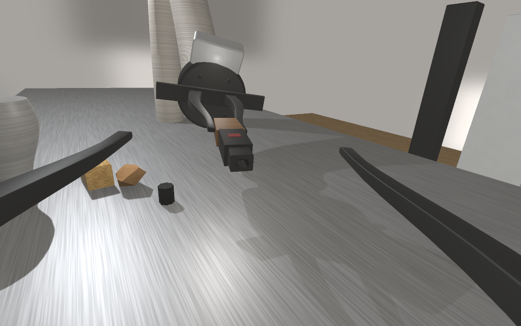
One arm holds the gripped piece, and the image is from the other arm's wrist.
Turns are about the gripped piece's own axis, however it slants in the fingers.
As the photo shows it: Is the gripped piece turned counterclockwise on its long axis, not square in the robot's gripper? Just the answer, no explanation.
yes
